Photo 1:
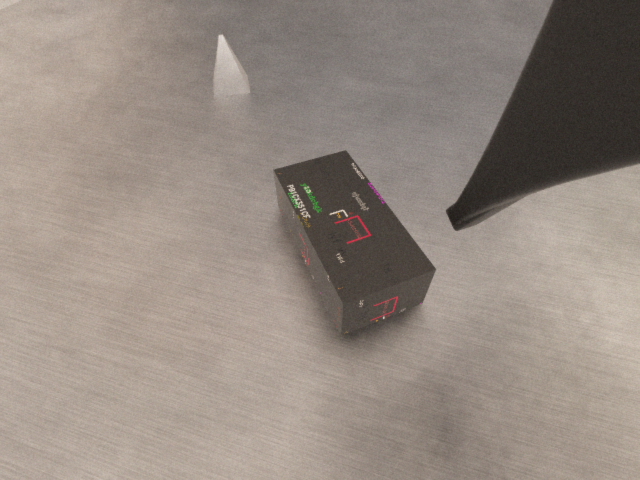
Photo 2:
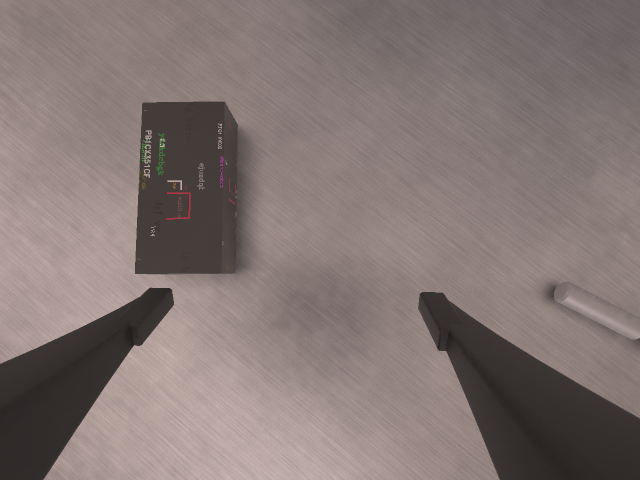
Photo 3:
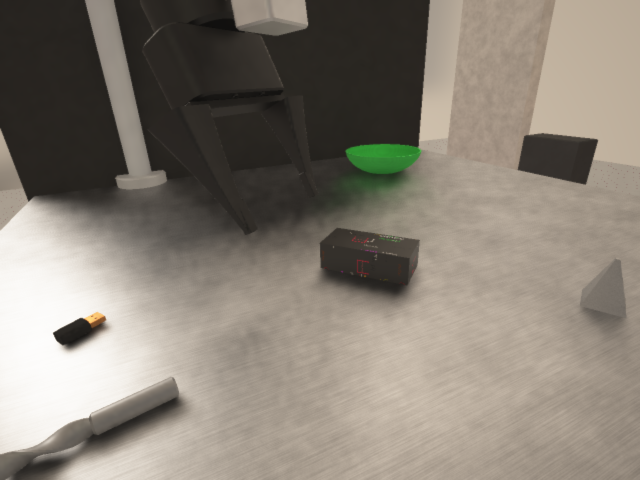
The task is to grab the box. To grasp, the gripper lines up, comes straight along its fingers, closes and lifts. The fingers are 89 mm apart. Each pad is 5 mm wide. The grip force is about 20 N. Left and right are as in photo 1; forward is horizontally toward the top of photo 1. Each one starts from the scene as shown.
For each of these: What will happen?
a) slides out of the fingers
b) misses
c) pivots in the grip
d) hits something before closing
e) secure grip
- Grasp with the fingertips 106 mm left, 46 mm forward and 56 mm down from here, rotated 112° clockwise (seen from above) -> a
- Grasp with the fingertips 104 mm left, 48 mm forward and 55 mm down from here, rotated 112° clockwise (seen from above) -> a
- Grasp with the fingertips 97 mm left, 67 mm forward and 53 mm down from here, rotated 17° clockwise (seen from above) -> a
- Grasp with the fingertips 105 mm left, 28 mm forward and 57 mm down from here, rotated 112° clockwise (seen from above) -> a
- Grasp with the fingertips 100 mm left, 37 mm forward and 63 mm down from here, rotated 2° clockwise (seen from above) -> e
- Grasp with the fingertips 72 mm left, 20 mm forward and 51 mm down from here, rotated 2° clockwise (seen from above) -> e
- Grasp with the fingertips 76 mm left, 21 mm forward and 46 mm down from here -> e
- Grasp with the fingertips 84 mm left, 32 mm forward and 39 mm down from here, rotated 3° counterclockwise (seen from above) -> b
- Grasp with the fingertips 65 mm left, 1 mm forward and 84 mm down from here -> d
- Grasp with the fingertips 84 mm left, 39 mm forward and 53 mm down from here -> e
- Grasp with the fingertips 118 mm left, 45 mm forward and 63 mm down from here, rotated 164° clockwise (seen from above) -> d
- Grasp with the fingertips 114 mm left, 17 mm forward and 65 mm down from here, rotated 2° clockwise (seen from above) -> d
